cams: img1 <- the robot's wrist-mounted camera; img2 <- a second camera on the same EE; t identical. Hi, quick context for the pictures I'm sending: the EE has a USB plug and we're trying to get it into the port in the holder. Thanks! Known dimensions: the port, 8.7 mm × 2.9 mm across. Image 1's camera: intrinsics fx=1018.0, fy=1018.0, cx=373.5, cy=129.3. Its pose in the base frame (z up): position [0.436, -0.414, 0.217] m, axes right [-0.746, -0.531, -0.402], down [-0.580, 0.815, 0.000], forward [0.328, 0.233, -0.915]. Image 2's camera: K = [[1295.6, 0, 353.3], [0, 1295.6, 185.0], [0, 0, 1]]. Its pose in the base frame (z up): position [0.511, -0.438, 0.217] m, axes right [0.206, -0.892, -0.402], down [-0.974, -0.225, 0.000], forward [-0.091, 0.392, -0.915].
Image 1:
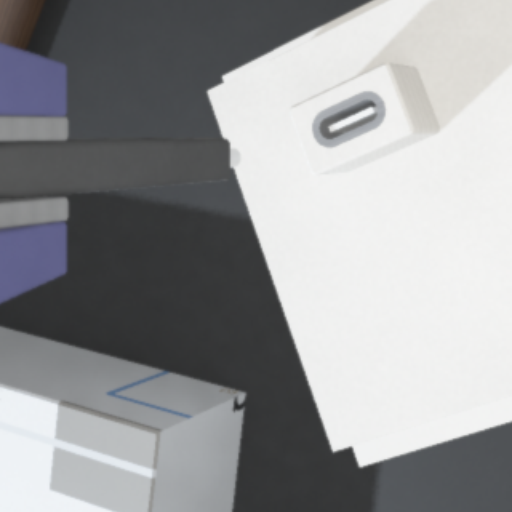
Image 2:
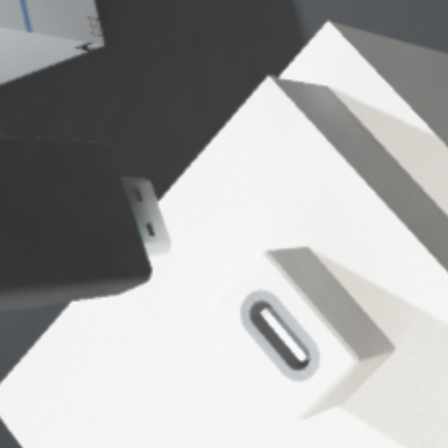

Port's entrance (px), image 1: (348, 119)
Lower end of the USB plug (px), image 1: (214, 157)
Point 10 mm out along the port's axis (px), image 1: (312, 118)
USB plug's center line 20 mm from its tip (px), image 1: (114, 161)
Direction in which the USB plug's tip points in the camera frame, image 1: [0.40, 0.00, 0.92]
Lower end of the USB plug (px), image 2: (152, 216)
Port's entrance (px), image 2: (279, 335)
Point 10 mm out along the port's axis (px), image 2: (231, 346)
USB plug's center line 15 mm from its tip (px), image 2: (61, 220)
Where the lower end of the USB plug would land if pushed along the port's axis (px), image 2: (192, 214)
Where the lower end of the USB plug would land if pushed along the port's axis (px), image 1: (245, 155)
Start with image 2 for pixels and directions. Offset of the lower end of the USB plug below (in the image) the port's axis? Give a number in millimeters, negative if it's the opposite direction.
-13.6
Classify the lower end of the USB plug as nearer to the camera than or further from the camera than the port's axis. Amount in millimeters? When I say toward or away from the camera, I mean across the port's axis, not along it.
Further, 8.4 mm
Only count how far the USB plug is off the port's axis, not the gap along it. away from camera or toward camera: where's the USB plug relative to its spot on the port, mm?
away from camera, 8.4 mm
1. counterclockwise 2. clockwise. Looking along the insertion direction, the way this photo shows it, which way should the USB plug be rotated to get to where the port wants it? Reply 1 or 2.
1
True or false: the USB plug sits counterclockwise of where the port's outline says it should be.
False.
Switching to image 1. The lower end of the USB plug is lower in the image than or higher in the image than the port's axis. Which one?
Lower
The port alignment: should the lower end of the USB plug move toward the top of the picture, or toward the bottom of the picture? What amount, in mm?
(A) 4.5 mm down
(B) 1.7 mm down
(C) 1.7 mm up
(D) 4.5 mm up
D
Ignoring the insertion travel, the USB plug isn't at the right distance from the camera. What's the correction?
Bring it closer to the camera.
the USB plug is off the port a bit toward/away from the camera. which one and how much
away, 15.3 mm
